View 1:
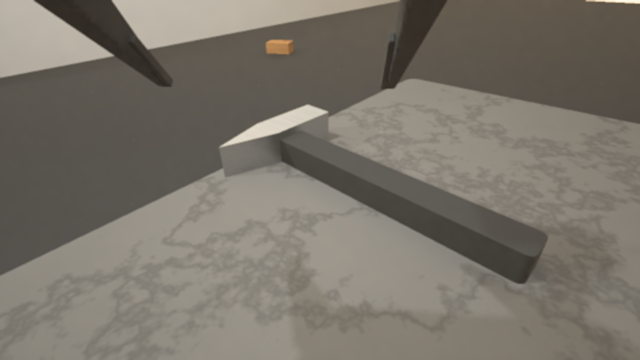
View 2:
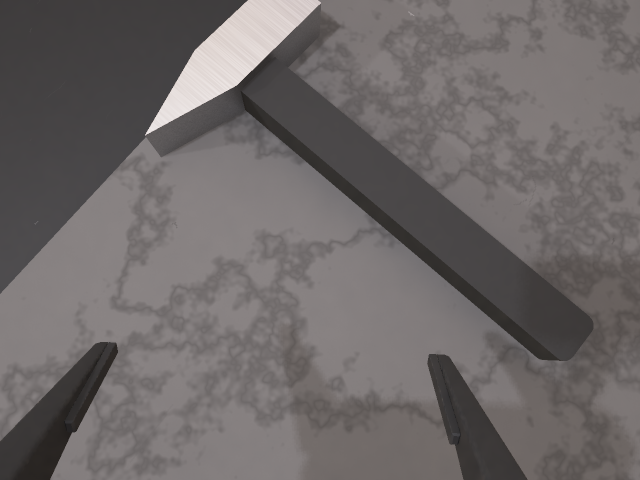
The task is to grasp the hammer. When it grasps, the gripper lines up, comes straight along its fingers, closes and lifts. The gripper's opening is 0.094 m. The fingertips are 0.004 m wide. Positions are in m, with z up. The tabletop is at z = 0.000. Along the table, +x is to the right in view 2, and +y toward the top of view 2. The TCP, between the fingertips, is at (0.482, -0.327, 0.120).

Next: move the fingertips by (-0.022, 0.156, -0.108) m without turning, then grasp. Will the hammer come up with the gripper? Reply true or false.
false

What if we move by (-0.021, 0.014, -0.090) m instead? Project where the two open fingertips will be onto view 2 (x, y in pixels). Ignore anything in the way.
(142, 317) and (339, 325)

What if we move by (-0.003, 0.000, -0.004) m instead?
(114, 346) and (415, 357)

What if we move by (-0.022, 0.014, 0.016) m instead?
(20, 294) and (360, 307)

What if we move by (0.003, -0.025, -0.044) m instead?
(163, 414) and (412, 422)

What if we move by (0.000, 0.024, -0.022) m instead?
(146, 277) and (411, 288)
